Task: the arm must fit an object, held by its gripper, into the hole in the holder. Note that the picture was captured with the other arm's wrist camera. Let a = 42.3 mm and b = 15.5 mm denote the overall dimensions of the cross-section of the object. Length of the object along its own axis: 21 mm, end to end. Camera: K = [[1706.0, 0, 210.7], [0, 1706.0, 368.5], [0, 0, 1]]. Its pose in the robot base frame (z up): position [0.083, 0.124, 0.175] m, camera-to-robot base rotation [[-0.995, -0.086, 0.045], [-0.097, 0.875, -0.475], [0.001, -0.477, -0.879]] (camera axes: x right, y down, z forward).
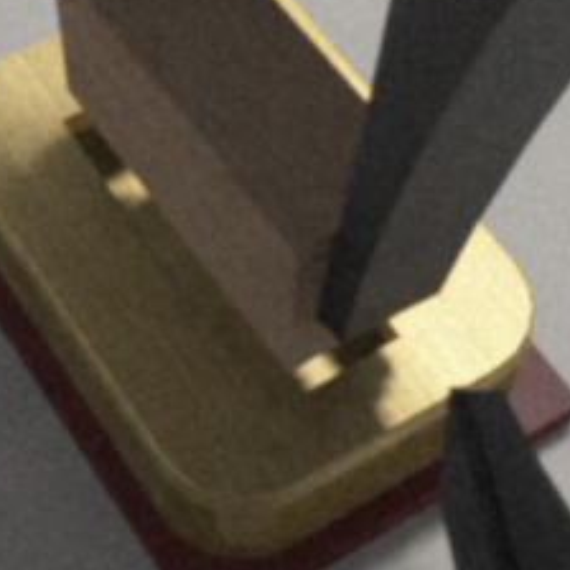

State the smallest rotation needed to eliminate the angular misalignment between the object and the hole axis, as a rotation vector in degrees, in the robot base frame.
[-1, -1, 0]

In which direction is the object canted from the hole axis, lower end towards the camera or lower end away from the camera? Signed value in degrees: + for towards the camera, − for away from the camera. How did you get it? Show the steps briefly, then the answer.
If it were straight, the object would be seen about 34° from end-on
It's seen about 35° from end-on
Its back end leans 35 - 34 = 1° away from the camera, so its lower end points towards the camera
=> 1

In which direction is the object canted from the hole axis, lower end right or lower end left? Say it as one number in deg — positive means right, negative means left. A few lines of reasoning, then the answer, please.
Lower end at (234, 192)
20 mm back along its center line: (235, 69)
If it were straight, that would be at (237, 72)
The difference has a component of 2.2 px left
At about 10.6 px/mm, that's 2.2 / 10.6 = 0.2 mm
Its back end leans asin(0.2 / 20) = 1° that way, so its lower end points right
=> 1

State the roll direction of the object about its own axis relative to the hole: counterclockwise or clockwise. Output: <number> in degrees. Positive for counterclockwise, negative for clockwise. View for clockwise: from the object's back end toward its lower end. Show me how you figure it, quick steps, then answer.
Across its lower end, its midline runs from (172, 226) to (295, 159)
Matched to the hole, that would run from (171, 225) to (296, 160)
So it's rolled about 1° counterclockwise
=> 1

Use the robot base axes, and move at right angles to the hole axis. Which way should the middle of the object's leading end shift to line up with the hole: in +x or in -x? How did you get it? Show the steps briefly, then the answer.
Move right ≈ -0.9 mm, along [-1.00, -0.08, 0.00]
Move away from the camera ≈ 0.7 mm, along [0.08, -1.00, 0.00]
x: -0.9 × -1.0 + 0.7 × 0.08 = 1.0 mm
=> +x

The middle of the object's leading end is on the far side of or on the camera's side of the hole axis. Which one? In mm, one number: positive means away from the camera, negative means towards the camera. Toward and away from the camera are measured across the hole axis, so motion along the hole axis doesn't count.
-0.7

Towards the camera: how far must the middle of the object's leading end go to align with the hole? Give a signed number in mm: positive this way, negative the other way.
-0.7

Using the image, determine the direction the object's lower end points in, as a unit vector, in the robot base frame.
[-0.01, 0.02, -1.00]

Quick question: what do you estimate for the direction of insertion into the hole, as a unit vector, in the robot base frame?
[0.00, 0.00, -1.00]
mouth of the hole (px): (225, 224)
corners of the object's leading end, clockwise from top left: (67, 92), (187, 31), (415, 301), (288, 375)
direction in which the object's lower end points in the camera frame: [0.01, 0.49, 0.87]
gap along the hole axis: 7.2 mm
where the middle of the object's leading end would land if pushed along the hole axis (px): (233, 230)
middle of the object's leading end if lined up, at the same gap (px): (226, 187)
